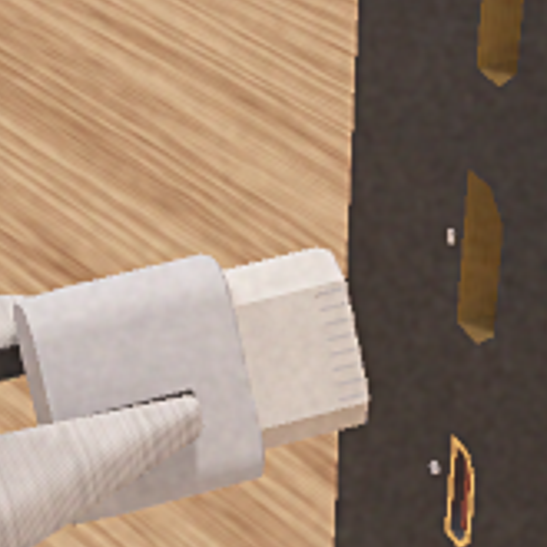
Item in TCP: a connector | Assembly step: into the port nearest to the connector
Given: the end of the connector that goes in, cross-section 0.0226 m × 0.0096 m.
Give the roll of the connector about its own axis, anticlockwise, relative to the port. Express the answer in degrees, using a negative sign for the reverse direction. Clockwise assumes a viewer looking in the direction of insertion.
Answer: 26
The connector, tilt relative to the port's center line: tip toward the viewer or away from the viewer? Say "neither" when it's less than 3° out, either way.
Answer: Toward
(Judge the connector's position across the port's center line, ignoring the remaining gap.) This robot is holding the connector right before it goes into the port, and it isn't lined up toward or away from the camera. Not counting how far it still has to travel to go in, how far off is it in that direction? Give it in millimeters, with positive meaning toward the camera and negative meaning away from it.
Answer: -3 mm
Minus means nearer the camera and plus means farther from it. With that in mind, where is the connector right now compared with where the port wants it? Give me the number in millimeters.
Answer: +3 mm
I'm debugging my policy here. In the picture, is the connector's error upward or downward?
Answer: Downward
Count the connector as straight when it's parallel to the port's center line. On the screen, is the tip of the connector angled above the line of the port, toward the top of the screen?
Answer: Yes
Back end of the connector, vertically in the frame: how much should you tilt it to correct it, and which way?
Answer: 3°, up
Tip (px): (346, 336)
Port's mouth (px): (480, 264)
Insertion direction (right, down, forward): [0.93, -0.20, 0.32]
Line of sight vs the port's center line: 65°
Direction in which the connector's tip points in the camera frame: [0.94, -0.25, 0.22]
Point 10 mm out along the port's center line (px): (409, 278)
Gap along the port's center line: 19 mm
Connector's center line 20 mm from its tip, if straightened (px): (199, 366)
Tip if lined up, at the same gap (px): (347, 290)
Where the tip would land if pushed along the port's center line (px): (478, 309)
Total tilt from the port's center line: 7°
